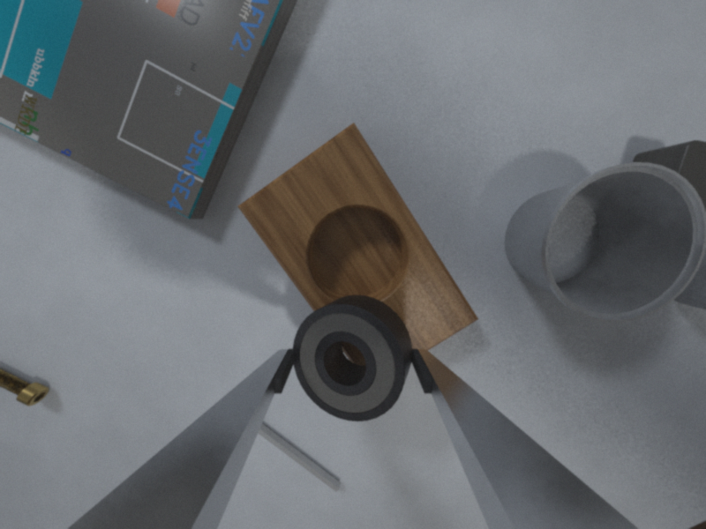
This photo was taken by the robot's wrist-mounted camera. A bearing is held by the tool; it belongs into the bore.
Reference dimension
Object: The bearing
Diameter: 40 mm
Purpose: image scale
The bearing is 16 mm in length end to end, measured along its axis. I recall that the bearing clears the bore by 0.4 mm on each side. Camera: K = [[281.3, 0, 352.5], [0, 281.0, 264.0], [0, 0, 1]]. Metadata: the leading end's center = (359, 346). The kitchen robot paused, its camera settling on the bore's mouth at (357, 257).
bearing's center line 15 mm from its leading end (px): (345, 362)
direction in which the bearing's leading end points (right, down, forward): [0.34, -0.09, 0.93]
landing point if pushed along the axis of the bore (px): (359, 334)
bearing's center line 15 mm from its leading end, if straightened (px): (360, 366)

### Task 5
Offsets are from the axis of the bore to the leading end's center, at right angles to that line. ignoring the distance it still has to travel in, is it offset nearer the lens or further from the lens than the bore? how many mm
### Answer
further from the lens, 32.8 mm

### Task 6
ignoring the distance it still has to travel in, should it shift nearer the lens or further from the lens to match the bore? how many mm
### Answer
nearer the lens, 32.8 mm

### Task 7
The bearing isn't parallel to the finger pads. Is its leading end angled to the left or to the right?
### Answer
right

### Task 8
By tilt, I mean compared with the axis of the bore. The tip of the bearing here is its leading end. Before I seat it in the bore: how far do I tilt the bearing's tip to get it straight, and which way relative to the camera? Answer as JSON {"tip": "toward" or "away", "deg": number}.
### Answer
{"tip": "toward", "deg": 5}

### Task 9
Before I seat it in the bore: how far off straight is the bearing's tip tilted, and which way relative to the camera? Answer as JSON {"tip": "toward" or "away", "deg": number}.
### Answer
{"tip": "away", "deg": 5}

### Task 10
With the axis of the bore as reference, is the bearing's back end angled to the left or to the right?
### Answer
left
